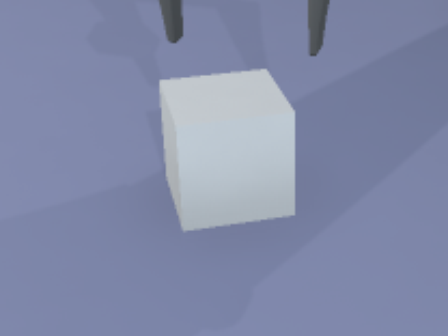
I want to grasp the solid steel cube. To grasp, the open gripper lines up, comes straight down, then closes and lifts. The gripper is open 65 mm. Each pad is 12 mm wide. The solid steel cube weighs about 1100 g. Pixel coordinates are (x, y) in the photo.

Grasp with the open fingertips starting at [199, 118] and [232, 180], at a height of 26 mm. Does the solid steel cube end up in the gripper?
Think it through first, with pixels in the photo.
Way in: clear.
The fingers overlap it by 25 mm from their tips.
Width at the pads: 51 mm
Once gripped, the pads press on it head-on.
Weight: about 1100 g
Center of mass: [226, 146], 6 mm horizontally from the middle of where it's gripped
The pads can hold that.
Answer: Yes.
